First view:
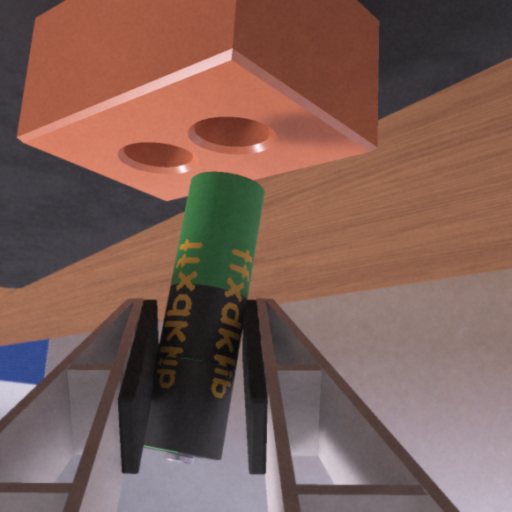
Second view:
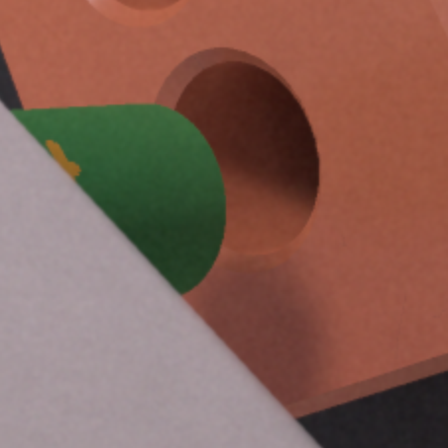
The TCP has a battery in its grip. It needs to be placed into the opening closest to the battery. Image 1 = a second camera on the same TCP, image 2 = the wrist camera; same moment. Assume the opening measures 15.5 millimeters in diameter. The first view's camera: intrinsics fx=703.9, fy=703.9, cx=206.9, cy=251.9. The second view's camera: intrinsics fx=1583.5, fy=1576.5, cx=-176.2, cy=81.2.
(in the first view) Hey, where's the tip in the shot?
(228, 185)
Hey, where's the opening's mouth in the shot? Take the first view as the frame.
(232, 136)
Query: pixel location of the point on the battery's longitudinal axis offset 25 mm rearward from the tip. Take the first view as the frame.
(205, 312)
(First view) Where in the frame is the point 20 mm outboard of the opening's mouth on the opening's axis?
(225, 232)
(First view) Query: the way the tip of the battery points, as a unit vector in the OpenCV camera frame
[0.17, -0.95, 0.26]
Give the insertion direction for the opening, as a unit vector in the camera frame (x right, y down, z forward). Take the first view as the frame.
[0.07, -0.96, 0.26]
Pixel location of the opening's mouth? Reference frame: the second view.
(229, 160)
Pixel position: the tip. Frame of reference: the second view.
(153, 201)
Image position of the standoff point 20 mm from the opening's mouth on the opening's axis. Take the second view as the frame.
(33, 201)
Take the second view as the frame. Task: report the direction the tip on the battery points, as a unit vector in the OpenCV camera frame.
[0.82, -0.03, 0.57]
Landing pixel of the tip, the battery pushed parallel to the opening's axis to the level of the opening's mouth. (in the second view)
(265, 176)
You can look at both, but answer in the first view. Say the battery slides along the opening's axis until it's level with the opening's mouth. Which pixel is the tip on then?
(232, 128)
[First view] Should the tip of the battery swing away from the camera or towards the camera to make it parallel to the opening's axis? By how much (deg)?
0.6° towards
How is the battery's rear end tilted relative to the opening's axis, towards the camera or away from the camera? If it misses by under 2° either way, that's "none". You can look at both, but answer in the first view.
none
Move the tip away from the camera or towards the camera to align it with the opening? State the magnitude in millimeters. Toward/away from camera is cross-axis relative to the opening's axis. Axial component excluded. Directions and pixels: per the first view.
3.7 mm away
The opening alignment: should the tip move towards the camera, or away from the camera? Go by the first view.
Away
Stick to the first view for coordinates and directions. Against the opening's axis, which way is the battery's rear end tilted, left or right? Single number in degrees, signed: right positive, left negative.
-5.7
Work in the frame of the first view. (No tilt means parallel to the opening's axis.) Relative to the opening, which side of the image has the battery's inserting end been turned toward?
Right
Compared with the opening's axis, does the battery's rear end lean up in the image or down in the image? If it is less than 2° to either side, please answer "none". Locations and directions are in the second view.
Up
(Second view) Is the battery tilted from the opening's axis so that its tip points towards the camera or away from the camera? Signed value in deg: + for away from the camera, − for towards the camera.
3.4
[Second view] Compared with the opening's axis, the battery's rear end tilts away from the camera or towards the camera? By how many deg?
3.4° towards
